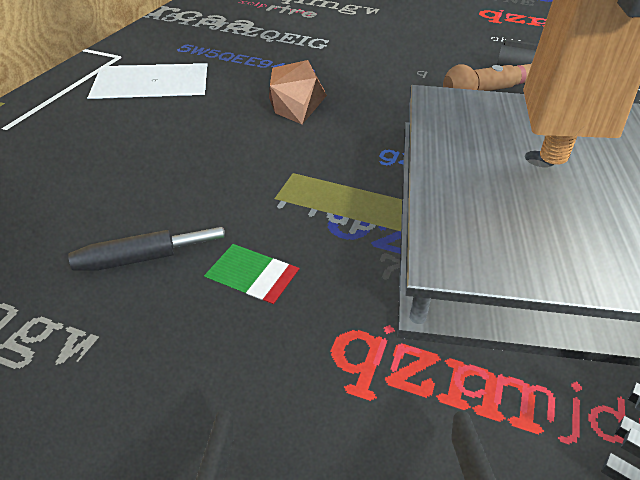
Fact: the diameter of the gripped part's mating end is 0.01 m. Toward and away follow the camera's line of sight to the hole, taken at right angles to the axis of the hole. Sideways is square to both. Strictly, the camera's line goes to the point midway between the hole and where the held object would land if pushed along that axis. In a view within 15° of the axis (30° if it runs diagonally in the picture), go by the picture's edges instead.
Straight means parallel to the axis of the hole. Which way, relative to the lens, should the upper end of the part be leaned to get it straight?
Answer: Away from the lens
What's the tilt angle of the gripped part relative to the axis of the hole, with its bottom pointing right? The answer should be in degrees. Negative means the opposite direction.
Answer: 1
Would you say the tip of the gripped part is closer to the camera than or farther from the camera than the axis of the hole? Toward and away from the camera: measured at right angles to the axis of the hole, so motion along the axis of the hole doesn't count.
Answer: Closer
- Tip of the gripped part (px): [554, 155]
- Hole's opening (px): [539, 158]
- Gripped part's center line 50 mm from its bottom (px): [602, 17]
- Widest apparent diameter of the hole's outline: 31 px
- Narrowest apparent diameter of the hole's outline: 15 px
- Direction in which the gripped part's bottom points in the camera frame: [0.04, 0.67, 0.74]
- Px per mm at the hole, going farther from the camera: 1.5
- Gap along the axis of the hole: 3.8 mm
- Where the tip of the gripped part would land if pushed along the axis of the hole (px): [550, 165]
